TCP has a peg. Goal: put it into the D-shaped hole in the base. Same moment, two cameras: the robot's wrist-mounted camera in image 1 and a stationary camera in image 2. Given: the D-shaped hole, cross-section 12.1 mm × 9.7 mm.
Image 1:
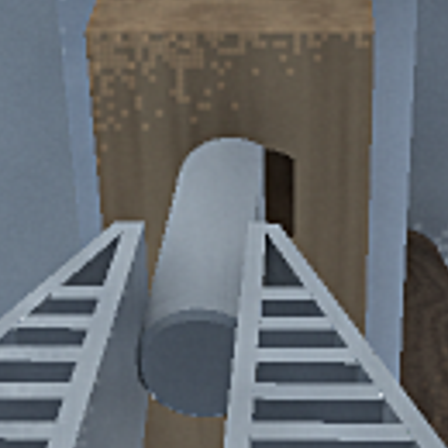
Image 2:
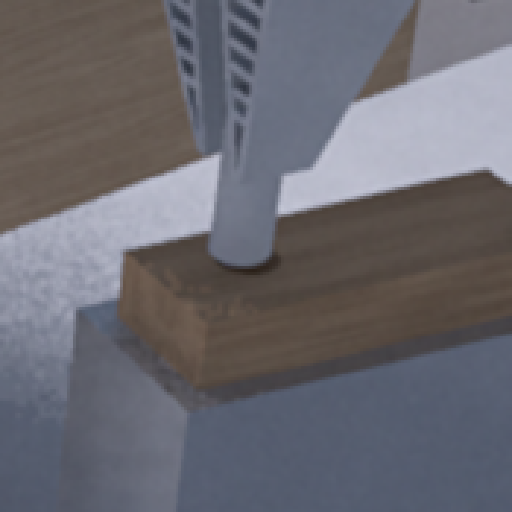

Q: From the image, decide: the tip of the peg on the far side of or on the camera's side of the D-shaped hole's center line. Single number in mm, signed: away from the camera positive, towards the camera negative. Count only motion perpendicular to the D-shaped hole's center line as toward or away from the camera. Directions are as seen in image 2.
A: -4.4
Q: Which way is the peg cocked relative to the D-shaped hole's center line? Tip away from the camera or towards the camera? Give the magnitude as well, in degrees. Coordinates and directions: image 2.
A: 2° away
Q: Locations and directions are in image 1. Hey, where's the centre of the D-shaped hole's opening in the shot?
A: (259, 198)
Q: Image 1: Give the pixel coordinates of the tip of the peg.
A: (233, 183)
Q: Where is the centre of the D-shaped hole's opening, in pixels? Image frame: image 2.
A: (247, 258)
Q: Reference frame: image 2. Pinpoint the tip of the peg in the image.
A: (238, 252)
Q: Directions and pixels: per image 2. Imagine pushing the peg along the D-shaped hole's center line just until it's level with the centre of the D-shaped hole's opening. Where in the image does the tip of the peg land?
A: (236, 269)
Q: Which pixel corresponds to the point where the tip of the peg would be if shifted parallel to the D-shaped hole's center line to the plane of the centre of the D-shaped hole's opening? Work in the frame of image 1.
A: (235, 165)
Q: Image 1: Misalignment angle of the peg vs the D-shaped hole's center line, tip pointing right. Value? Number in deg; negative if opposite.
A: 2
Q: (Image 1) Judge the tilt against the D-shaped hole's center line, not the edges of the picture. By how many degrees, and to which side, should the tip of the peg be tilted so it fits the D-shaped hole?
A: 2° to the left
